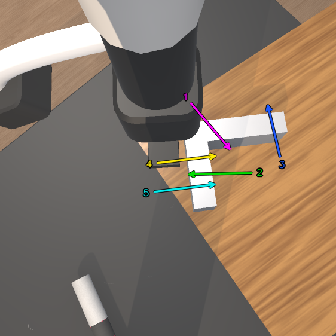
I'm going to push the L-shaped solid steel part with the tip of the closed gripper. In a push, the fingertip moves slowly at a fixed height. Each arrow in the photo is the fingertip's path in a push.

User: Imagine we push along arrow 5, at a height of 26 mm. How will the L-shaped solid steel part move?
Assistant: It slides, and turns counterclockwise by about 20° (seen from above).
